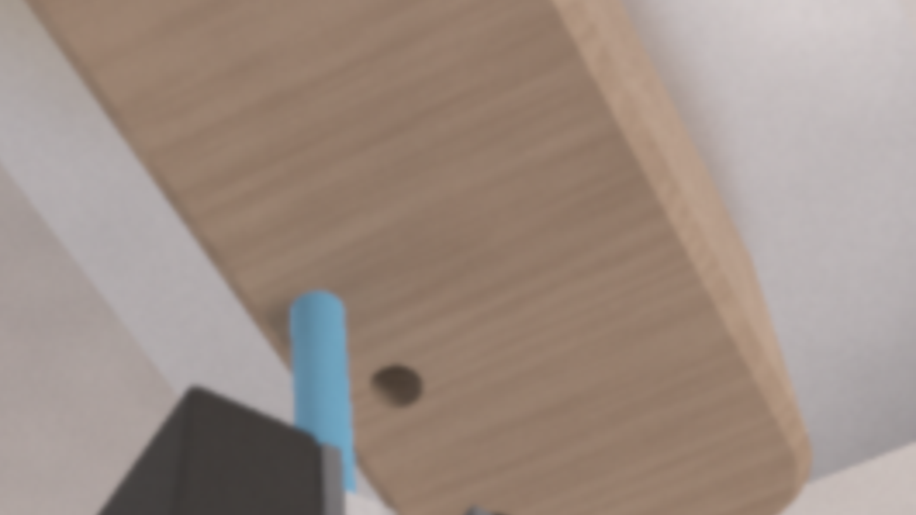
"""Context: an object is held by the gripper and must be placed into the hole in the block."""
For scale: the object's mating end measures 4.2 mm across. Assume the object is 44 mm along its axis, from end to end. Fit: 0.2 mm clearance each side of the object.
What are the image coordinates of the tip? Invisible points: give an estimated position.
[317, 312]

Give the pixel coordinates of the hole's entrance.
[396, 387]

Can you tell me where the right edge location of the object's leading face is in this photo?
[343, 311]

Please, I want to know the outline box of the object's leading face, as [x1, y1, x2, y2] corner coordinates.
[290, 291, 343, 332]

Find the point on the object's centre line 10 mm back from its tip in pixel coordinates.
[321, 395]

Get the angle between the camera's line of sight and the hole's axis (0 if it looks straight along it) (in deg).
39

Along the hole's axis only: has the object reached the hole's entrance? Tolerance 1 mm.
yes

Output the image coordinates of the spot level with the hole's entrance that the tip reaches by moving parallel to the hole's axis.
[317, 310]

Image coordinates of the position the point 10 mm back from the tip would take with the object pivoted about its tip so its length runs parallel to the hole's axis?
[316, 393]

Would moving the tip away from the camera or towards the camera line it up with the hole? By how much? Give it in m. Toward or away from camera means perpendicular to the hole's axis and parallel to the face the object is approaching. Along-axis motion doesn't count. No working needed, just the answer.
0.0079 m away

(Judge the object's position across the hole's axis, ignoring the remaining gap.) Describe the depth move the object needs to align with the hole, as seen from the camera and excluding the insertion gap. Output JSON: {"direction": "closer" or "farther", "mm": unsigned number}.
{"direction": "farther", "mm": 7.9}

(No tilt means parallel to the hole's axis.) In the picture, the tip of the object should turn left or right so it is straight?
right

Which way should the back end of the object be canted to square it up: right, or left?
It should be canted left.
